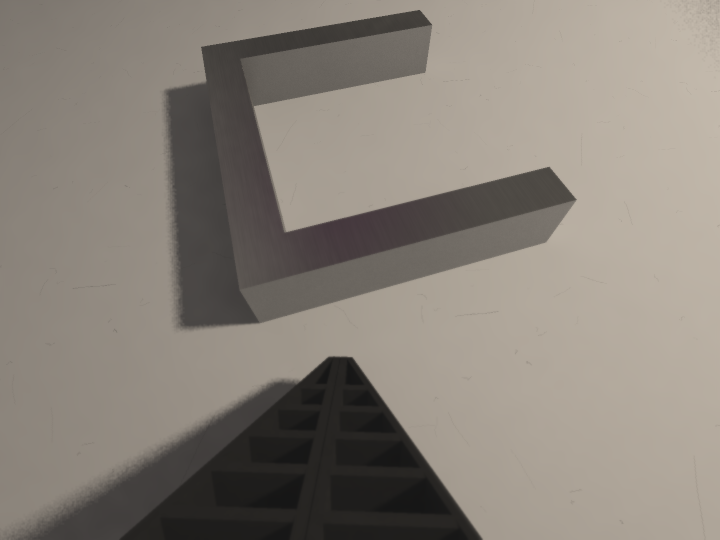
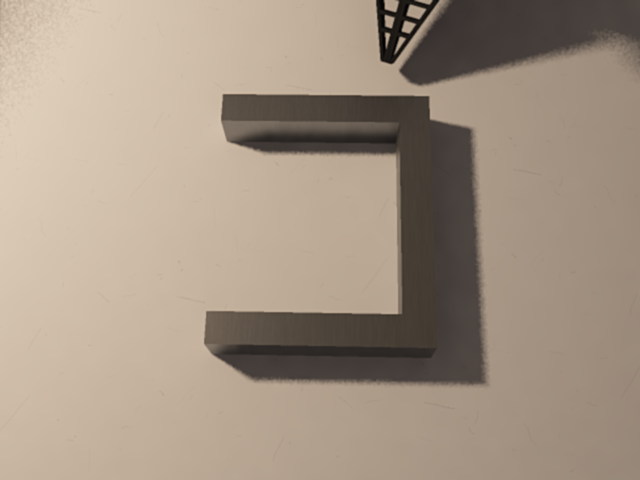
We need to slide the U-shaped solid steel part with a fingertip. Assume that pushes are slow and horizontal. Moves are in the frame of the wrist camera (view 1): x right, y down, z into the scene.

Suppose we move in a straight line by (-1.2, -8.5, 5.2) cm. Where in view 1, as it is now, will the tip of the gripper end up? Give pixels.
(322, 169)

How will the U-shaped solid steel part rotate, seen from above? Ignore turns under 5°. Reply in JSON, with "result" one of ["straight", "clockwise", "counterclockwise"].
{"result": "straight"}

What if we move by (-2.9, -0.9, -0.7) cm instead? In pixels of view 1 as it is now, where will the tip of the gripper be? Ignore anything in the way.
(251, 351)
